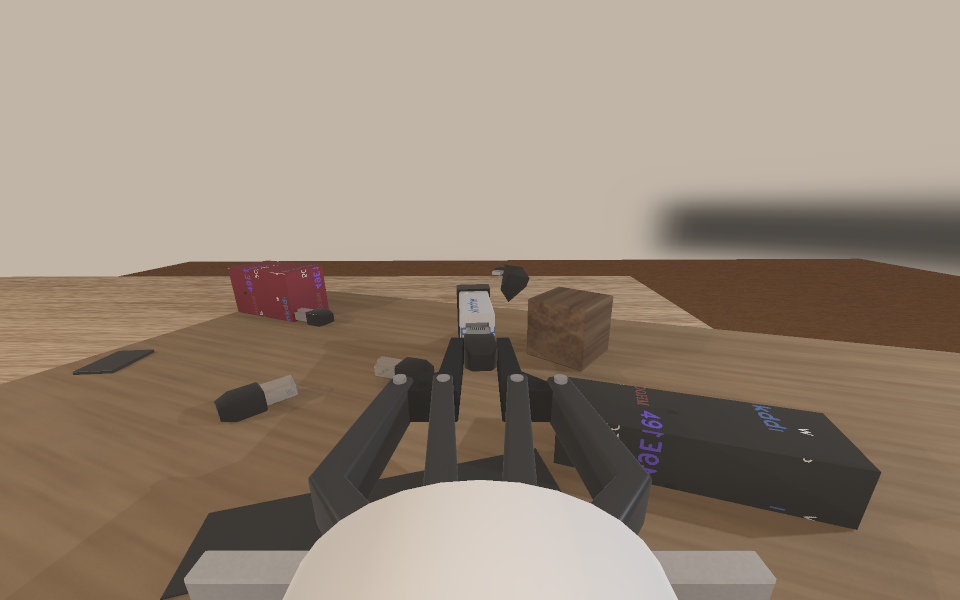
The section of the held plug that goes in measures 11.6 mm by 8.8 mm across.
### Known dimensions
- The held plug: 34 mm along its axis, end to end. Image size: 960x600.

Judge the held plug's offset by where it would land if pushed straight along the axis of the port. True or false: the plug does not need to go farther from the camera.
True
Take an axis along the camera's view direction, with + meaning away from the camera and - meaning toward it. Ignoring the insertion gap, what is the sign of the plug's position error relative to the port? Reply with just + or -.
+
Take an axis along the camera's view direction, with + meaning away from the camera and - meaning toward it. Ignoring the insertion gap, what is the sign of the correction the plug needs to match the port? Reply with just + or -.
-
